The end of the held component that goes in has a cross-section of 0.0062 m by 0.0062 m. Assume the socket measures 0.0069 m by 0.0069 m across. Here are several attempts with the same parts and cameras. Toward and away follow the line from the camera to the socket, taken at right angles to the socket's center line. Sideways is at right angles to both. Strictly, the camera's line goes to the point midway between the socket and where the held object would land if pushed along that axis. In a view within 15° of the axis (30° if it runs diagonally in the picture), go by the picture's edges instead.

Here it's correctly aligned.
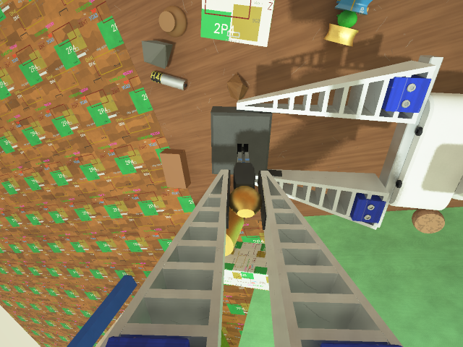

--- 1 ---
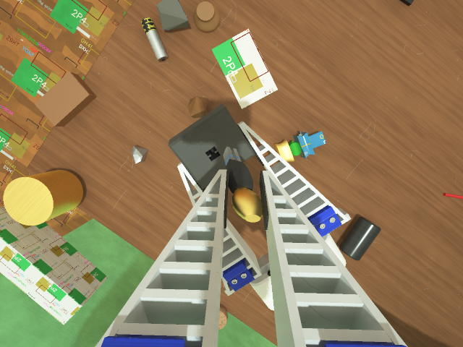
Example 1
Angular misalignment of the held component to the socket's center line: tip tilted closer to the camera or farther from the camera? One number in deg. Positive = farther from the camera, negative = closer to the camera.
-12.9
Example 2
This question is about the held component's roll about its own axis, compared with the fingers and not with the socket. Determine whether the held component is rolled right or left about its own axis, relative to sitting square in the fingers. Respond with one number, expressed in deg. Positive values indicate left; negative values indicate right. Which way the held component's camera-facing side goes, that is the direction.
-21.0
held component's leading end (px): (229, 151)

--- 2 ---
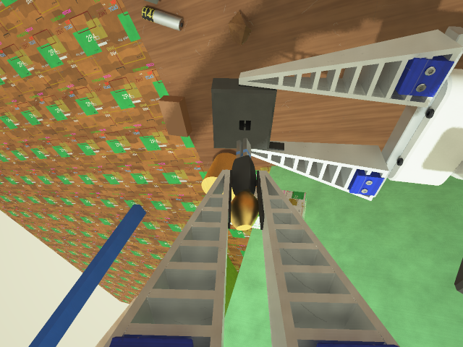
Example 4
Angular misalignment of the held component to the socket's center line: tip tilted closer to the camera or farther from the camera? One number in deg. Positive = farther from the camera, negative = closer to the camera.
-4.3
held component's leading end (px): (243, 142)

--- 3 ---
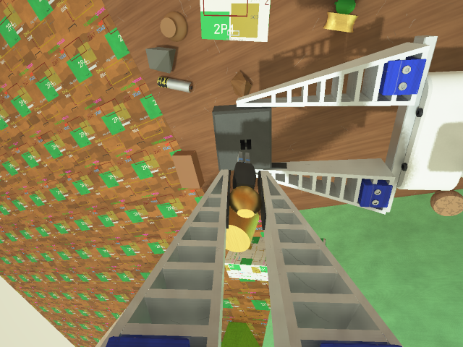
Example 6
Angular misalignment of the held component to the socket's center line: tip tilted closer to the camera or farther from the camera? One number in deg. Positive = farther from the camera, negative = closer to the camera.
0.6
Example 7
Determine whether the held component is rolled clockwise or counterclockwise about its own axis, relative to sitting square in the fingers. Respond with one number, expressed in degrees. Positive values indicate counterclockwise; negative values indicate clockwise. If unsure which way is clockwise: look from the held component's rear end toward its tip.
-7.7
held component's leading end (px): (243, 156)

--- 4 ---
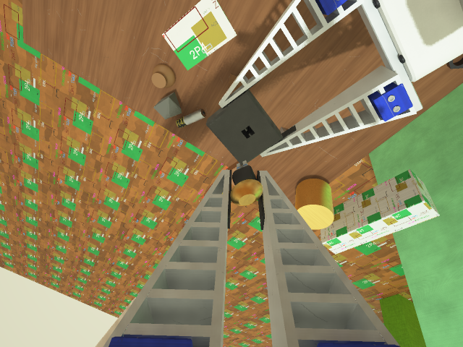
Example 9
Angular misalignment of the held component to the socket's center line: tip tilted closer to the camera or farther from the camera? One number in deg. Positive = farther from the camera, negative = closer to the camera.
13.3
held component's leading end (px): (243, 166)

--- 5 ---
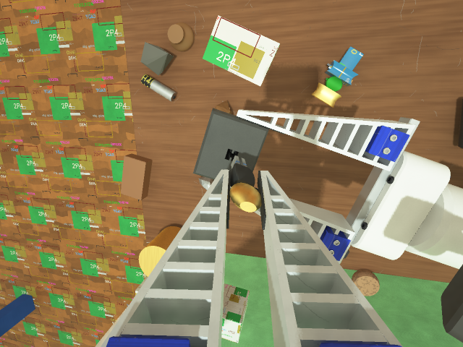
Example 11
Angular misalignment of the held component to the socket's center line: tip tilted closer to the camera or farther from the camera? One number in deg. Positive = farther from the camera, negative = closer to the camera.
-2.5
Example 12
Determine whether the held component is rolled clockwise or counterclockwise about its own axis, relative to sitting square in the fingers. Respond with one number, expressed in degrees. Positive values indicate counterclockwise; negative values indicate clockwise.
-21.8
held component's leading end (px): (237, 161)

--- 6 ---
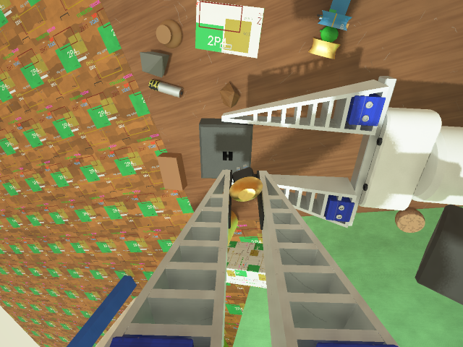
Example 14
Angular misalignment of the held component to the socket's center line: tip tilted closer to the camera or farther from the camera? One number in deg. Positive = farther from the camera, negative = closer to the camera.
17.8
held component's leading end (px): (243, 170)

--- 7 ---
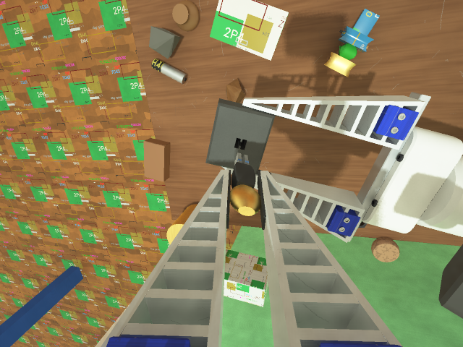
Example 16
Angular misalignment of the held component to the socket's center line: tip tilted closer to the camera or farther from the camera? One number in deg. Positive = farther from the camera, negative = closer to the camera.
-0.2
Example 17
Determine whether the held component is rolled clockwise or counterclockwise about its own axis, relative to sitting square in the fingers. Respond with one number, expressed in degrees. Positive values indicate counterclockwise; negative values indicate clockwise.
-15.5
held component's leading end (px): (241, 158)
